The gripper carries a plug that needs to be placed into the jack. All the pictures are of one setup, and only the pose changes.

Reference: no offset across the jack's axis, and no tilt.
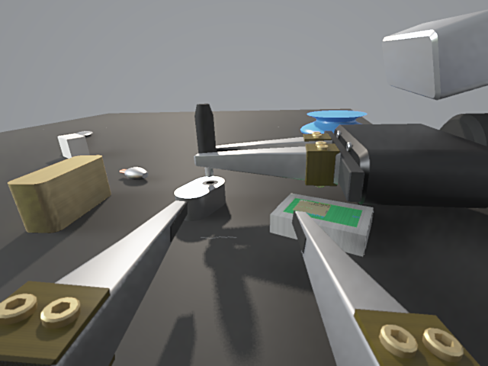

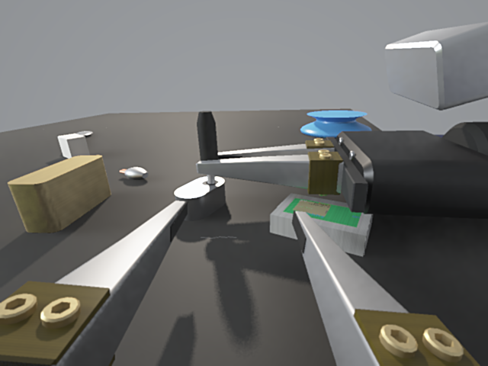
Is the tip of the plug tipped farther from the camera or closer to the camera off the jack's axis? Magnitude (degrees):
0°

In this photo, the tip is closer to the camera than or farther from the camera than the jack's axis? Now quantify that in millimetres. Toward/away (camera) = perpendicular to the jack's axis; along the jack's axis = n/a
closer, 2.3 mm
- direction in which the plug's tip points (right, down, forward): [0.04, 0.93, 0.36]

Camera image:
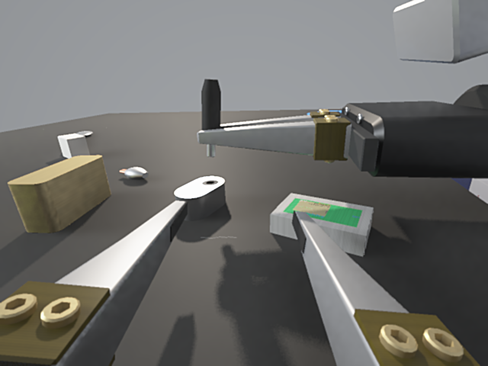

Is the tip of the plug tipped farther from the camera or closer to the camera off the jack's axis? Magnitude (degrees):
farther, 2°

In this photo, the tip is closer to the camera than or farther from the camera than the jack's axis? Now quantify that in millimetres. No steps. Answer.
closer, 1.1 mm
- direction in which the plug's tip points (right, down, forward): [-0.05, 0.92, 0.38]

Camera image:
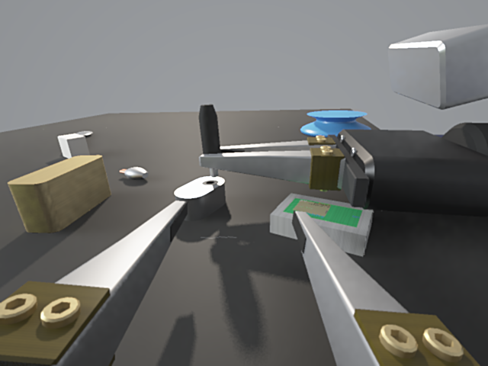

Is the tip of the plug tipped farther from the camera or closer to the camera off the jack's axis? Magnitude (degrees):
closer, 1°

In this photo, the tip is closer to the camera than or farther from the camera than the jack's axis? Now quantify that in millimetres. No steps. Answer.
farther, 0.4 mm
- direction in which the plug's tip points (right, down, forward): [0.06, 0.93, 0.35]

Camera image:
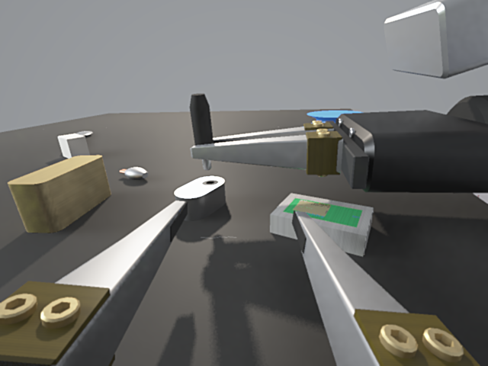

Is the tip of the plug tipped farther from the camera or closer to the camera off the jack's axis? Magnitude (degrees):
farther, 5°

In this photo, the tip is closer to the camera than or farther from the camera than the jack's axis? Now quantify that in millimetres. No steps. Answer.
closer, 2.8 mm
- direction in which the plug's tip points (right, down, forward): [0.06, 0.90, 0.44]

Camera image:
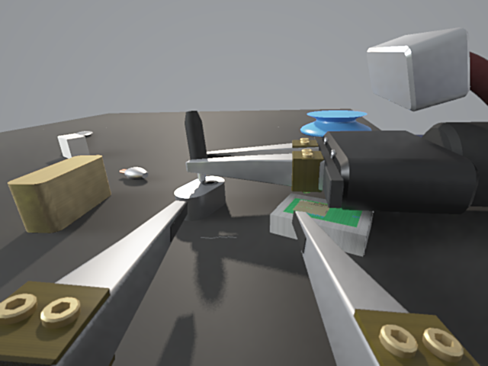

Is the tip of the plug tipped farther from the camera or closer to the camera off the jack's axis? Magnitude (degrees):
closer, 15°

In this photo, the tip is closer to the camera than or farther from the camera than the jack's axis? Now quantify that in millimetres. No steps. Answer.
farther, 1.8 mm
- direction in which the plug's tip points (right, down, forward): [0.14, 0.98, 0.12]

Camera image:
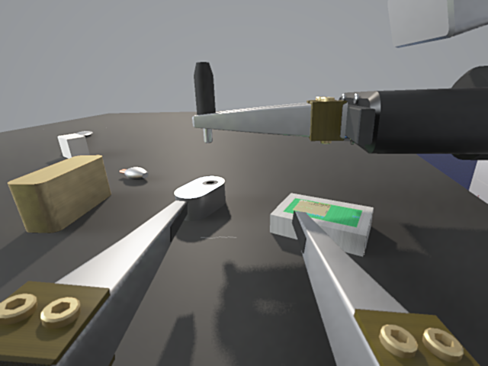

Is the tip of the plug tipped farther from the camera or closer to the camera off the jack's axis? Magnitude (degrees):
closer, 3°

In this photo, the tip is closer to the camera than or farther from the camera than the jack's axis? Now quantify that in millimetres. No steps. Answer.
closer, 0.4 mm
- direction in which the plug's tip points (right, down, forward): [0.03, 0.95, 0.31]

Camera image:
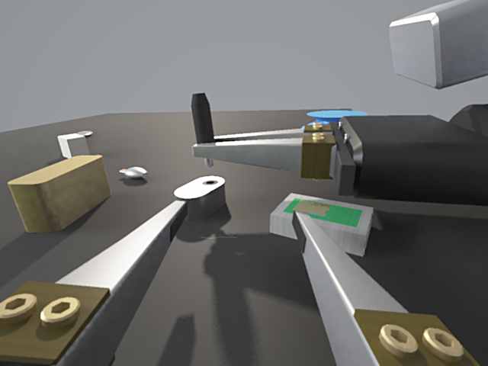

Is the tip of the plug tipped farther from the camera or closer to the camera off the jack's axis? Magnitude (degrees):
closer, 5°

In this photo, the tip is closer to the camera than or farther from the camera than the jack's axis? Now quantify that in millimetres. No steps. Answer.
farther, 1.5 mm
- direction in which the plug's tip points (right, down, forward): [0.11, 0.95, 0.29]
